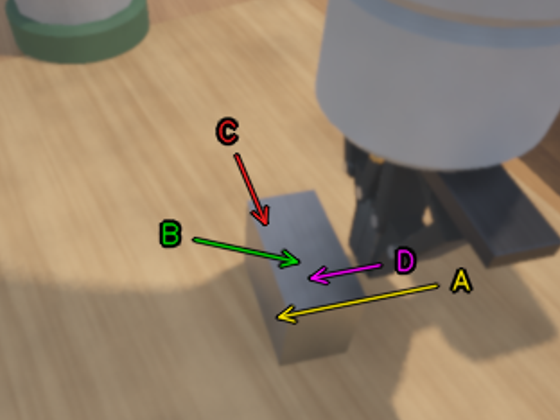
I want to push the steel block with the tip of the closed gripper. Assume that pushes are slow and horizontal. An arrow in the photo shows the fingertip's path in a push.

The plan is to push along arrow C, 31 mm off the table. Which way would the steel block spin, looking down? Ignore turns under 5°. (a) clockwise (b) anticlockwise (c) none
b
